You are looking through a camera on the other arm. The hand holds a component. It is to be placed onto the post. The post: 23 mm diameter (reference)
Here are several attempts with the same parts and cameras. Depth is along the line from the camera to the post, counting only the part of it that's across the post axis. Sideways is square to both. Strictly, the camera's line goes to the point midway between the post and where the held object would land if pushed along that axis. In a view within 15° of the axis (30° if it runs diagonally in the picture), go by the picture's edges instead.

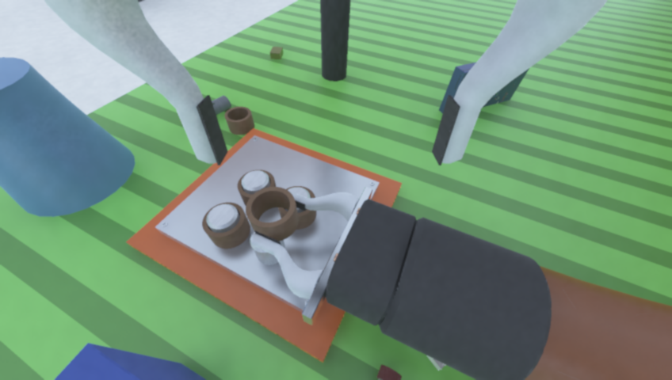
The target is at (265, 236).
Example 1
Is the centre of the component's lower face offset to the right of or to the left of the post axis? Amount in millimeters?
10 mm right

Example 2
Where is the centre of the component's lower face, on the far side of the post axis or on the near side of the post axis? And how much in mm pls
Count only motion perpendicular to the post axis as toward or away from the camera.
3 mm to the far side

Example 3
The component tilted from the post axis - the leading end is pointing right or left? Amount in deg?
1 degree right

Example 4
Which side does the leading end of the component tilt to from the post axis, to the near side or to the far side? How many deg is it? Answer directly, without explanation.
0 degrees

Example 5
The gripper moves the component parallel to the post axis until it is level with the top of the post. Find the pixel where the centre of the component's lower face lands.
(278, 228)

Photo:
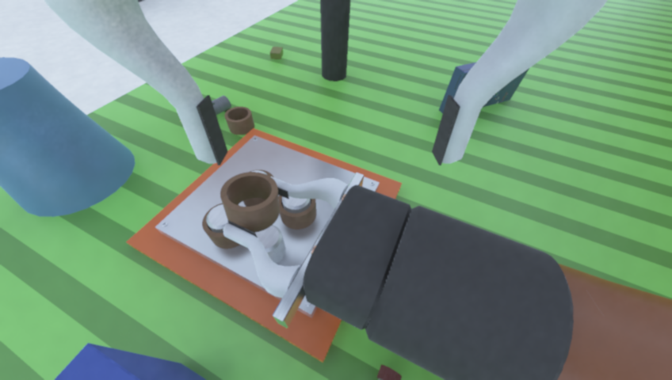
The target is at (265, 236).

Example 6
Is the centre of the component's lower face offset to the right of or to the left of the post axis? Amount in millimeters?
1 mm left

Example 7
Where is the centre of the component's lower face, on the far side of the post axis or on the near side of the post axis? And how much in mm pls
2 mm to the far side

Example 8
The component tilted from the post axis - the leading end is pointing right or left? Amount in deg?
7 degrees left

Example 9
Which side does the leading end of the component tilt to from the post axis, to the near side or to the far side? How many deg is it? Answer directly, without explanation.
3 degrees to the near side

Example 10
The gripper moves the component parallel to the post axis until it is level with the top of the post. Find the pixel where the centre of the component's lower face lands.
(263, 235)

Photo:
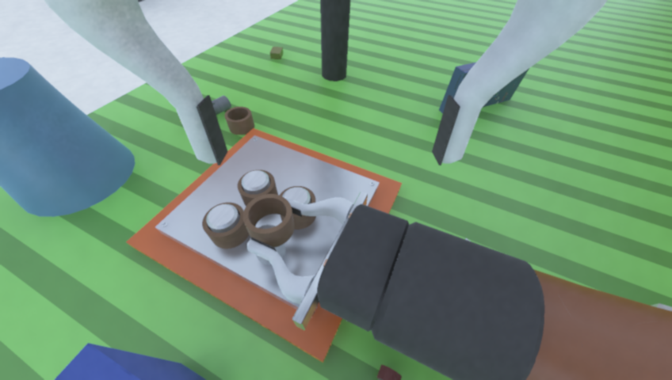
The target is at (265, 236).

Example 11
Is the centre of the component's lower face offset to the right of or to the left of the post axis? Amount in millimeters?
6 mm right

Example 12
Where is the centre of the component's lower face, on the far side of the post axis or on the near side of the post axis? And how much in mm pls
3 mm to the far side

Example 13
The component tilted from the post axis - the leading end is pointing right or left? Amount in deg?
1 degree left

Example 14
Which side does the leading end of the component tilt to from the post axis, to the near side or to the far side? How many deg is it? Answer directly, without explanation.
1 degree to the near side

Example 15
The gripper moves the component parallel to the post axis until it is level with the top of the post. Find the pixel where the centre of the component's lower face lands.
(273, 230)

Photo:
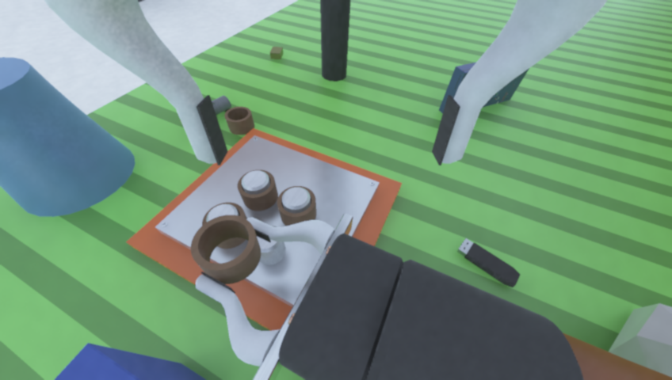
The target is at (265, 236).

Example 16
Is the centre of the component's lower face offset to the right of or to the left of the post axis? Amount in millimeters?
23 mm left

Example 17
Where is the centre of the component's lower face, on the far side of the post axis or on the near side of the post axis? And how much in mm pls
17 mm to the near side

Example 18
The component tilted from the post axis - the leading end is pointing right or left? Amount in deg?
3 degrees left

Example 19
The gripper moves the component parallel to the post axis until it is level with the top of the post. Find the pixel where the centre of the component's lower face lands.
(243, 272)

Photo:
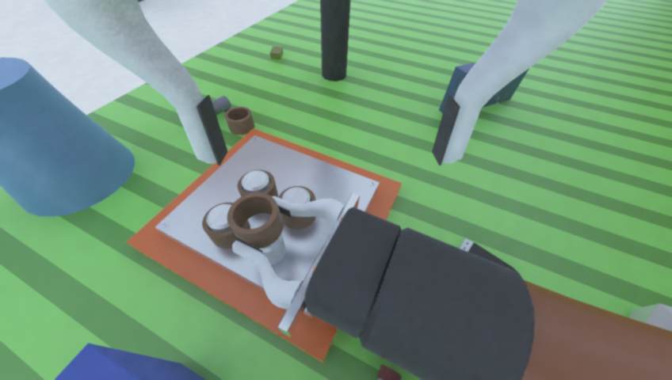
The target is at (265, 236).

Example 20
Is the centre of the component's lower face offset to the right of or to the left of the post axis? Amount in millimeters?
1 mm left

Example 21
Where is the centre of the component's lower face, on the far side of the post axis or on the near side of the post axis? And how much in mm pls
2 mm to the far side

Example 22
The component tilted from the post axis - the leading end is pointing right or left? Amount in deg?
2 degrees right

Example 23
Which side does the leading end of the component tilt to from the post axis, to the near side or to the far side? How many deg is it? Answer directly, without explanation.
2 degrees to the near side

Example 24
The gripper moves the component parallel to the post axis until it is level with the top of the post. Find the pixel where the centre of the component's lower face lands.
(263, 235)

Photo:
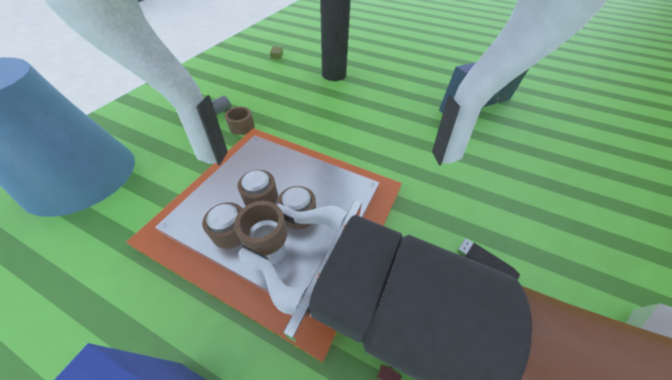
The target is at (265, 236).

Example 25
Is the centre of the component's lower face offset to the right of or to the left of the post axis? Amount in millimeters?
0 mm

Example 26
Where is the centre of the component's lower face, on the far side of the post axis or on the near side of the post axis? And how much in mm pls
0 mm

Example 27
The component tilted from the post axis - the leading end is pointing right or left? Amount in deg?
0 degrees

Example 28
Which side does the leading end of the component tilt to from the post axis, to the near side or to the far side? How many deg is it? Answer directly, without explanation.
0 degrees

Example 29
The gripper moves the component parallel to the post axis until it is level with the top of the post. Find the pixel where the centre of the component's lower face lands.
(265, 236)

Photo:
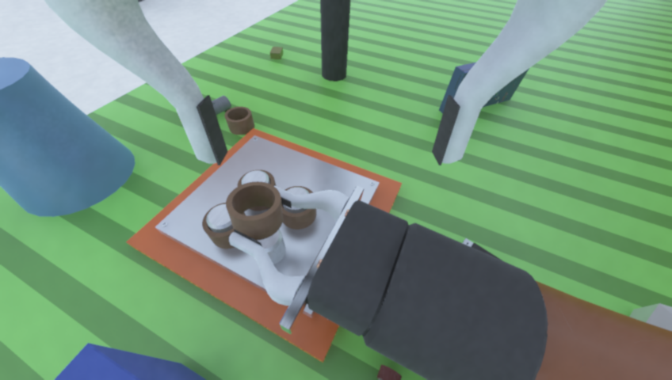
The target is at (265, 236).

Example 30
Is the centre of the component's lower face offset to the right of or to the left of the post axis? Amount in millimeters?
0 mm

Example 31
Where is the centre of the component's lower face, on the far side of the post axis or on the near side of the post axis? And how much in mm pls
1 mm to the far side

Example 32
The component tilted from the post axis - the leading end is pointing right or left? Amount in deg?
6 degrees left

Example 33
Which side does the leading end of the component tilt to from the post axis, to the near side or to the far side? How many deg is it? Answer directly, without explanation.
4 degrees to the near side

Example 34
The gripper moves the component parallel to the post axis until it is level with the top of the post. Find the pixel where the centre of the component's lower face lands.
(264, 236)

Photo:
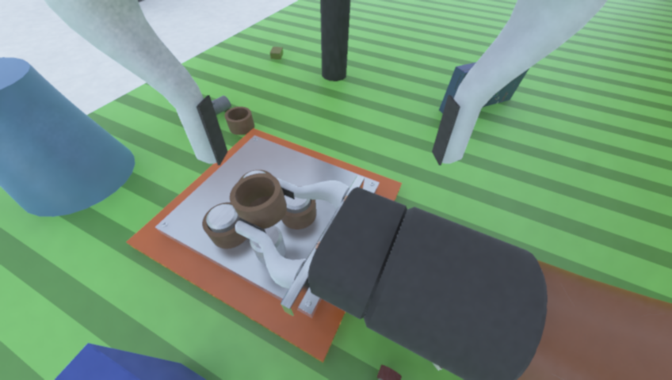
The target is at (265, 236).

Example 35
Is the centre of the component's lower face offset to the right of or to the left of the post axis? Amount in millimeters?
5 mm right

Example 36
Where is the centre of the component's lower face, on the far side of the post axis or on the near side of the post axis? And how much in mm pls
8 mm to the far side

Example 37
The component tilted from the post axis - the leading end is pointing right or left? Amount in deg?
4 degrees right

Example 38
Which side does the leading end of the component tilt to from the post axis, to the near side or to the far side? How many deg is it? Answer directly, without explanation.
5 degrees to the near side

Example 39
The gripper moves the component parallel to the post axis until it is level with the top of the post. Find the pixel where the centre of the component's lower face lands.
(269, 225)
